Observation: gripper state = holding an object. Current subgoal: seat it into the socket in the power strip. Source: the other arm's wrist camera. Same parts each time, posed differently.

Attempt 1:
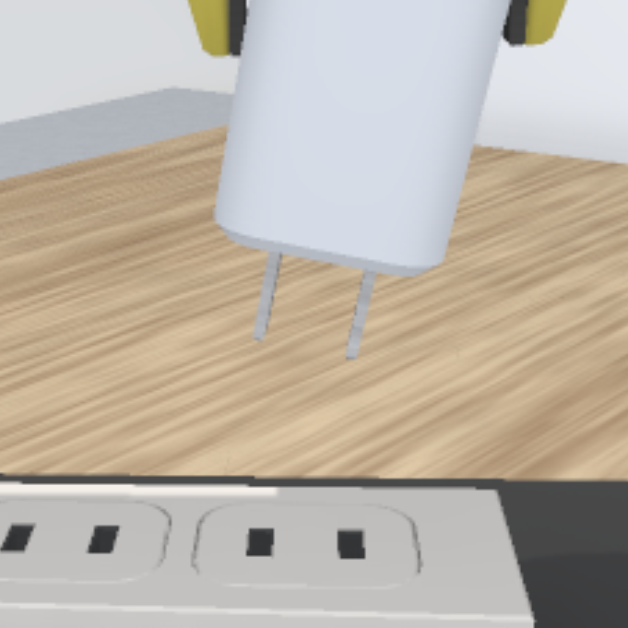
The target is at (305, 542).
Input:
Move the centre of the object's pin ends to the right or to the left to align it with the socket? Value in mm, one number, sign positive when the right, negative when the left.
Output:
+0.2

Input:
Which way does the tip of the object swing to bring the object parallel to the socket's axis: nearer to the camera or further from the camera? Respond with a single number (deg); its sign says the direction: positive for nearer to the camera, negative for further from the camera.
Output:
+3

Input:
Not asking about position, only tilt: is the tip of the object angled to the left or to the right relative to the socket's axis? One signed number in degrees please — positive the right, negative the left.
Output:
-11

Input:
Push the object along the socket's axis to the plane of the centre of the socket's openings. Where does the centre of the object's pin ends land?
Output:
(304, 523)

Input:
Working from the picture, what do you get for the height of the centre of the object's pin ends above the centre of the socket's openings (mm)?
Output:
27.9 mm

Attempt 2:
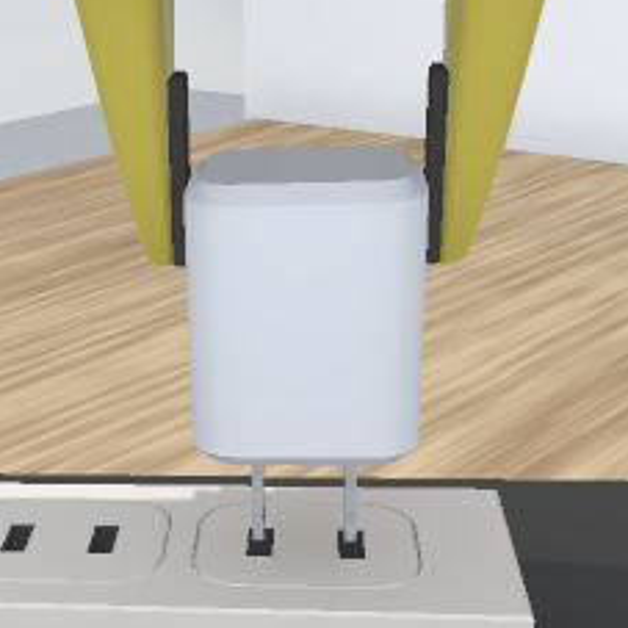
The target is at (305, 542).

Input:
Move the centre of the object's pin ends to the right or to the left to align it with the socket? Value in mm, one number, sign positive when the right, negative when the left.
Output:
+0.2

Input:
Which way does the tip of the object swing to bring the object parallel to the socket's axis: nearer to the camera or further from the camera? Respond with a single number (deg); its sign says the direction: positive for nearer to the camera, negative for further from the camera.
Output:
0

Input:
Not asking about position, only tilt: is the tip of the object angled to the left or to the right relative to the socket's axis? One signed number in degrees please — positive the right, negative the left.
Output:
0

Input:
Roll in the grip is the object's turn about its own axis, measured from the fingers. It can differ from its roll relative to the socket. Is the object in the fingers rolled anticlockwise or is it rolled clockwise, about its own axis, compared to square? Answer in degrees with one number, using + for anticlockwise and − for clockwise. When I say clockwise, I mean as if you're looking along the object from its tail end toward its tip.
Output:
+1

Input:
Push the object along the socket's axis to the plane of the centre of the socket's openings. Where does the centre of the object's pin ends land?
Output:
(304, 542)

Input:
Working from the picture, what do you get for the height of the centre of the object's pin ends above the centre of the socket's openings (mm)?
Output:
1.7 mm

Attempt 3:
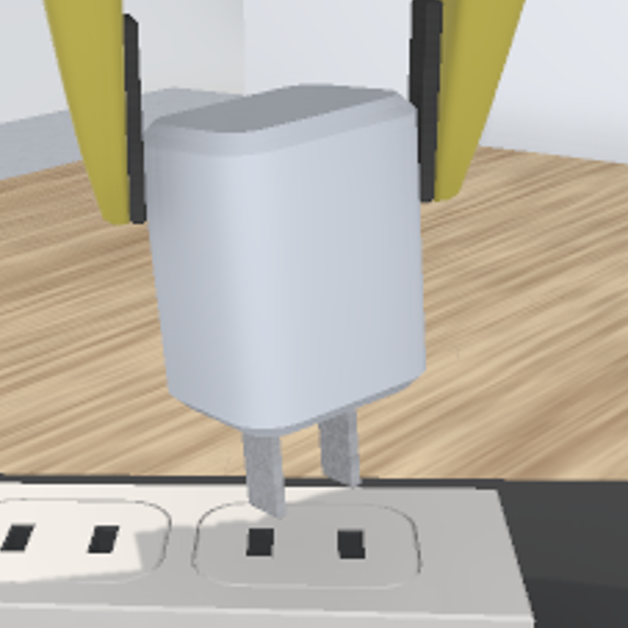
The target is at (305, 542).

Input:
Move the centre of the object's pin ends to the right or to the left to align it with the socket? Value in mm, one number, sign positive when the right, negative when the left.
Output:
+0.1

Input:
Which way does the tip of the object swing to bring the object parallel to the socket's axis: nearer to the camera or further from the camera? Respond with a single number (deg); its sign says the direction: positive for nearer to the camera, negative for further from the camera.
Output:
0

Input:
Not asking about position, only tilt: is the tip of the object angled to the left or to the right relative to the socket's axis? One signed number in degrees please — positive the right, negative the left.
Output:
+4

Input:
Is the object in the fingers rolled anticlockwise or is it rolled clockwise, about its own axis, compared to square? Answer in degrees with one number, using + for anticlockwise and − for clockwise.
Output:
+26

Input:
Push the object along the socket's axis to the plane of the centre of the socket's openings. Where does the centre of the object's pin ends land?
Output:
(304, 559)

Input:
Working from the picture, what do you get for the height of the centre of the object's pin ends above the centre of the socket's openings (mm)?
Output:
9.8 mm

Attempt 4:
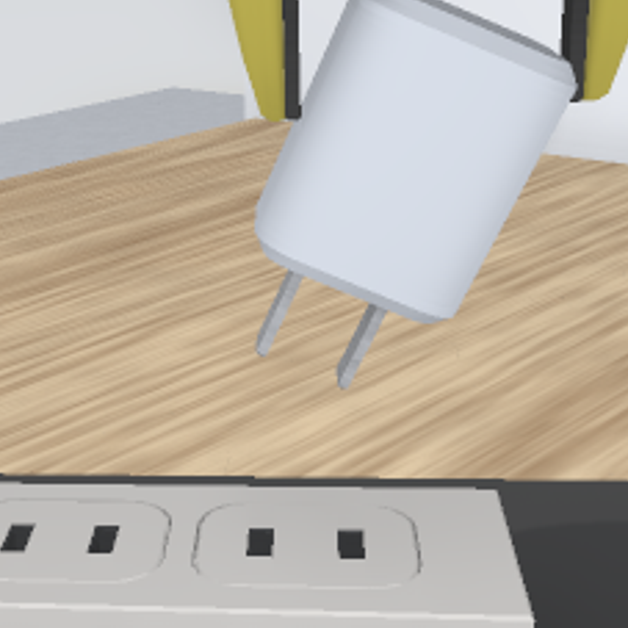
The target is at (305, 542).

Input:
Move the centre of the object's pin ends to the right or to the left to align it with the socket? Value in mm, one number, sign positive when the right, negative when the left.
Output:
+0.9

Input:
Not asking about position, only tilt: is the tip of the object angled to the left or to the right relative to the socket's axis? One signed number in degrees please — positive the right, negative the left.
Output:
-24

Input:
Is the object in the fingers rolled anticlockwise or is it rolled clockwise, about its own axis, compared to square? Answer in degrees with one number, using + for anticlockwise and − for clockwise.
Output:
0

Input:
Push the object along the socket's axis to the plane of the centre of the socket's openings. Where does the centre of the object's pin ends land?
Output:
(299, 496)

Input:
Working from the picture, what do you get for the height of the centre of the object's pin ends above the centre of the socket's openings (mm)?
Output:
21.4 mm

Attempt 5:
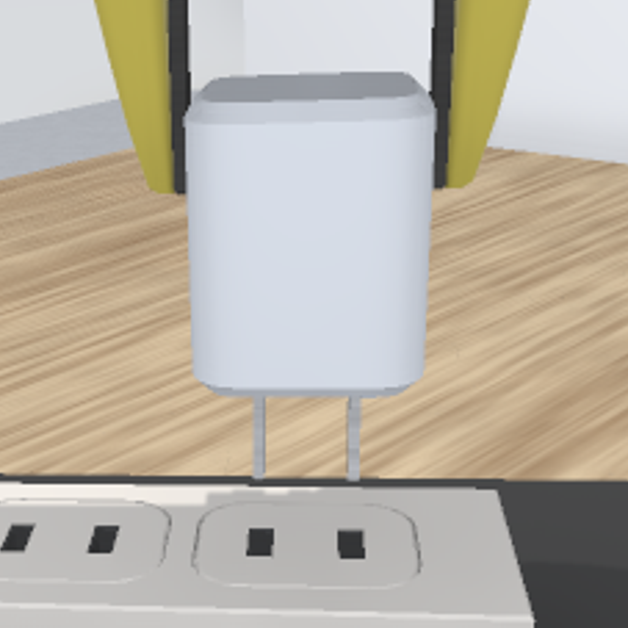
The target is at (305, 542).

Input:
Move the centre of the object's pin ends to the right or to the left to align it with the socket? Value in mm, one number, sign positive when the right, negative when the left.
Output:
0.0

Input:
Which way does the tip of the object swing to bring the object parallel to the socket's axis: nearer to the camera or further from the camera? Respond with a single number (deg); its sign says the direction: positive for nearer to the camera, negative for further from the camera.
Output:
0

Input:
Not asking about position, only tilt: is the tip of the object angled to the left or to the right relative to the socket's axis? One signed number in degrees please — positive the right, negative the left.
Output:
0

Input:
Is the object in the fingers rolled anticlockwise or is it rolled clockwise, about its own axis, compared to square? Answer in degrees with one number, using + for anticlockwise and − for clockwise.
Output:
0

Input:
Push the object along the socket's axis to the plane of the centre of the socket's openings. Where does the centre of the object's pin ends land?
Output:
(305, 542)

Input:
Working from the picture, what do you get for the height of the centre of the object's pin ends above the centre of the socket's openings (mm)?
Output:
11.1 mm

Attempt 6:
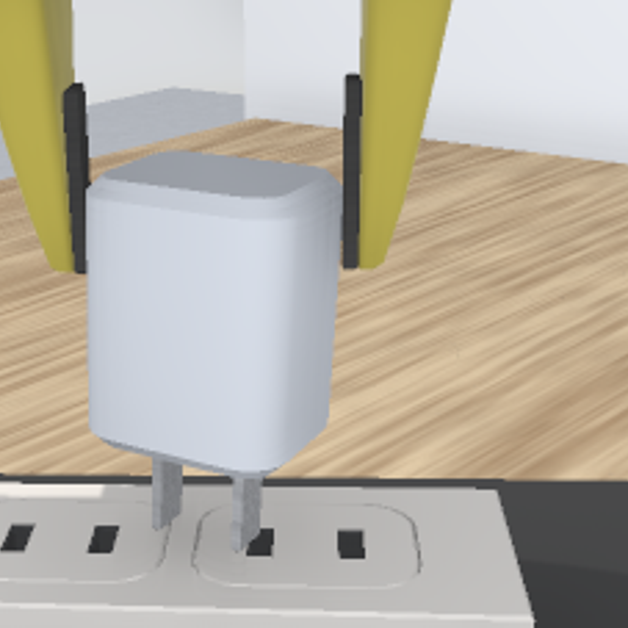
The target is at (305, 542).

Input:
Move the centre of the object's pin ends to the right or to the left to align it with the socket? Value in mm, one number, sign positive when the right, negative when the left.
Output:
+14.2

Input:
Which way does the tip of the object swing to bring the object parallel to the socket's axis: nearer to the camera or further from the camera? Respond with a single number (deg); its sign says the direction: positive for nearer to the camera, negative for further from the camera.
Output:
0

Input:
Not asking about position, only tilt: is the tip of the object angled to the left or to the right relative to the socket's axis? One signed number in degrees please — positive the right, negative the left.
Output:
-3

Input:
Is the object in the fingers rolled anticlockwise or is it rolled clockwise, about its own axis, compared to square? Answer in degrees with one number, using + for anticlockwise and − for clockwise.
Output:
-23

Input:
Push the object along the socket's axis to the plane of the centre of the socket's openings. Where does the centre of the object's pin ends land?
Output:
(205, 535)

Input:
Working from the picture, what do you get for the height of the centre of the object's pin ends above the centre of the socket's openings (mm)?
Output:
0.5 mm
